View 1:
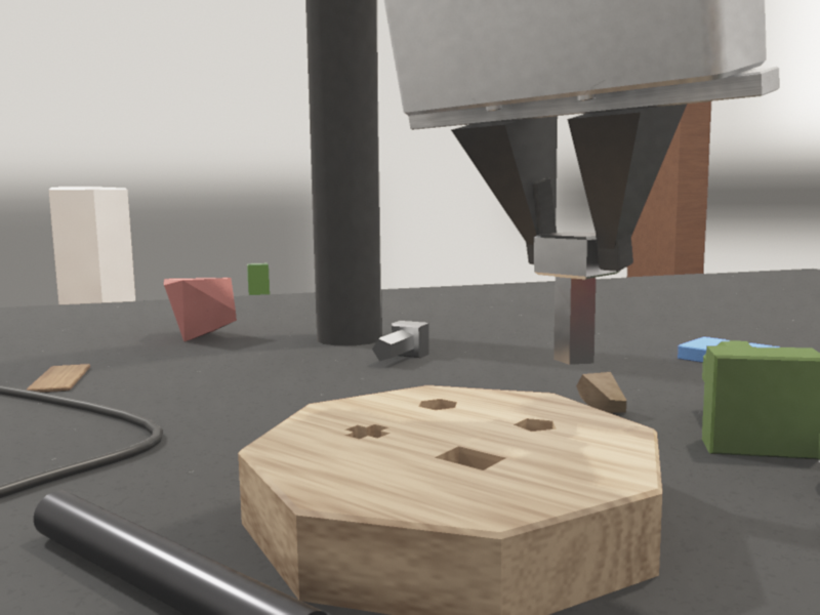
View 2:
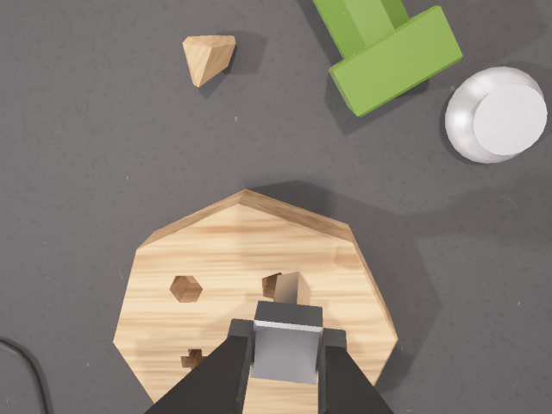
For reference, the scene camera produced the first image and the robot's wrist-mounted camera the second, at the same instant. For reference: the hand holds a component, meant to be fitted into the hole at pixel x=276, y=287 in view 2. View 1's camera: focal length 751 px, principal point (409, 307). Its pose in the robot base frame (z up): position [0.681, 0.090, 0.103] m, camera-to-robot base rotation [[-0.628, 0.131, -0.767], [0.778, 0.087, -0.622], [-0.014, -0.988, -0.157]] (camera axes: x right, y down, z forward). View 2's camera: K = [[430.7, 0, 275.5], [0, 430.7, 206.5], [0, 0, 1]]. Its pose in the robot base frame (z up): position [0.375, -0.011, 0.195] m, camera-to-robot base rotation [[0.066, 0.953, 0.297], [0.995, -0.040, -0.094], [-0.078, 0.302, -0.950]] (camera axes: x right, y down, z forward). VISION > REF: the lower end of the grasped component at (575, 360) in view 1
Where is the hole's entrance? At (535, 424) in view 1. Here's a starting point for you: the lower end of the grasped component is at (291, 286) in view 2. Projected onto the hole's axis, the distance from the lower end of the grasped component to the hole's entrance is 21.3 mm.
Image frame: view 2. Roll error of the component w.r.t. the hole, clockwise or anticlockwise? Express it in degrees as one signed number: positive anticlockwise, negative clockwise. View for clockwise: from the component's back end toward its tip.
-8

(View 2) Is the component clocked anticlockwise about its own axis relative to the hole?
No

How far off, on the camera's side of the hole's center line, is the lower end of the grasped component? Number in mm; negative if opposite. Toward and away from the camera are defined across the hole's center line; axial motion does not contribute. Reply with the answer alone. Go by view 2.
13

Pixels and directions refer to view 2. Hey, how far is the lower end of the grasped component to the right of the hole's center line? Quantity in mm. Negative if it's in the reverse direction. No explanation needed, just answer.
6

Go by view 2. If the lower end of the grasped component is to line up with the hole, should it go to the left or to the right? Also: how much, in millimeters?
6 mm left

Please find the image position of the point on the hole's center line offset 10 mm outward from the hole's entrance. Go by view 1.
(536, 396)

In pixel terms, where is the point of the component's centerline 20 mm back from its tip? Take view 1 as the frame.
(576, 301)

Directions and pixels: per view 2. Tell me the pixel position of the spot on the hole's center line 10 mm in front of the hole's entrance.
(274, 298)

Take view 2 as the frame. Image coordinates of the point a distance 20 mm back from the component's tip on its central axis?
(289, 314)

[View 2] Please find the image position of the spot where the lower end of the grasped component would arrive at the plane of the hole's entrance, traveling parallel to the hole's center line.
(293, 263)

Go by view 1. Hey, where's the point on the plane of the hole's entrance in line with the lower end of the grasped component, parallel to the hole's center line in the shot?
(574, 421)

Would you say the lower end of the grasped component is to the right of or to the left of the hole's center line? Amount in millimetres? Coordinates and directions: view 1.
13 mm right
